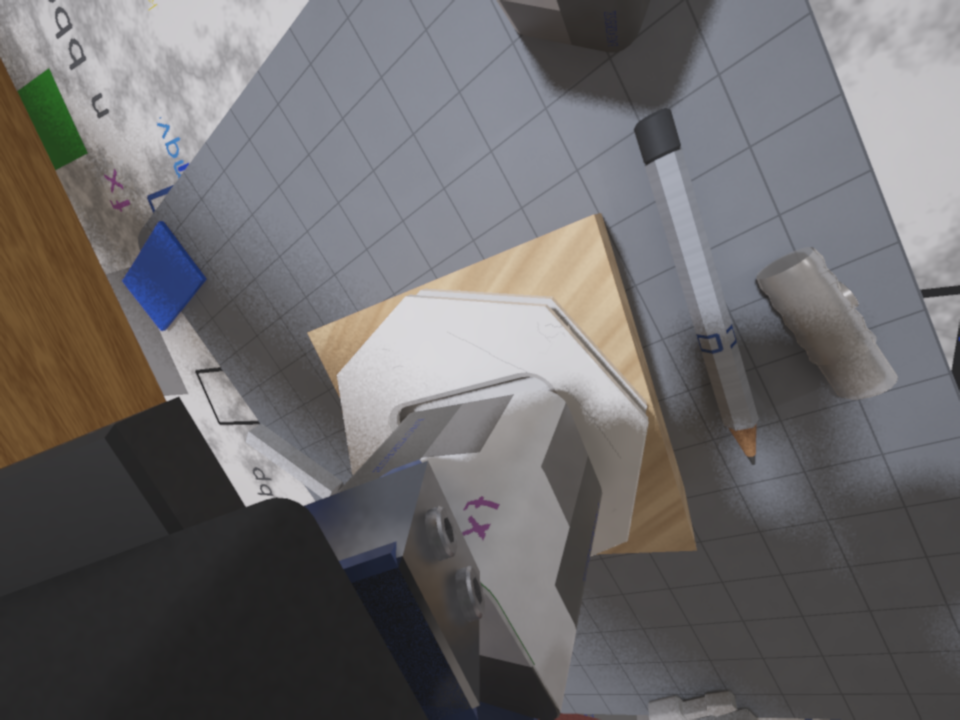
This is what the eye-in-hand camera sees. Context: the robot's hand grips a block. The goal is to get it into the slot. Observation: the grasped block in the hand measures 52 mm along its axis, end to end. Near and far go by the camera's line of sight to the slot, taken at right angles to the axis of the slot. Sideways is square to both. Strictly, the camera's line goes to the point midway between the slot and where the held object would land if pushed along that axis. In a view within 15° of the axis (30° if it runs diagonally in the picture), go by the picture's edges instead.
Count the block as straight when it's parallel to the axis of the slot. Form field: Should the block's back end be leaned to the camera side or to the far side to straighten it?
The back end should be leaned 9° to the camera side.
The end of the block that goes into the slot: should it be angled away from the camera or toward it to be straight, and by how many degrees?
Away from the camera, 9°
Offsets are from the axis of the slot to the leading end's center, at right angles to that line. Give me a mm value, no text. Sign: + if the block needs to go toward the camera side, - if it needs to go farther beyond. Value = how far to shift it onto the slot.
-5.5
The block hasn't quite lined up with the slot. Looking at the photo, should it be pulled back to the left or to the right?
It should be pulled back to the left.
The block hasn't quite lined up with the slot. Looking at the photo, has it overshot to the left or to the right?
It has overshot to the right.
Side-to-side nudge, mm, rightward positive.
-4.8 mm
